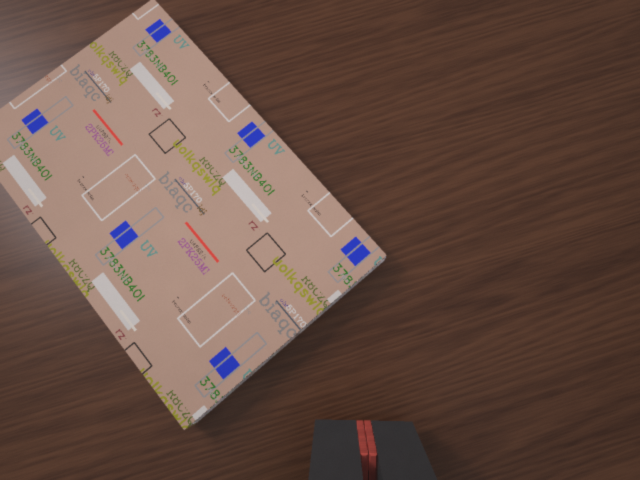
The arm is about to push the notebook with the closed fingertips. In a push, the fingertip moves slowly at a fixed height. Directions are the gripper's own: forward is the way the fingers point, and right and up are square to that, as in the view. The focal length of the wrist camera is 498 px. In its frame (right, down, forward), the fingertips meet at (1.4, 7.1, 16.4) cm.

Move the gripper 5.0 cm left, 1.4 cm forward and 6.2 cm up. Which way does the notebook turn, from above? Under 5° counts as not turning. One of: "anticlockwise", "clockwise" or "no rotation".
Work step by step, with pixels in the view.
The push goes from (363, 456) to (224, 264).
In the view, it goes mostly up.
The center of mass is at (172, 197).
The push's line passes through the center of mass.
Pushing up, through the center of mass, slides it with almost no turn.
Answer: no rotation
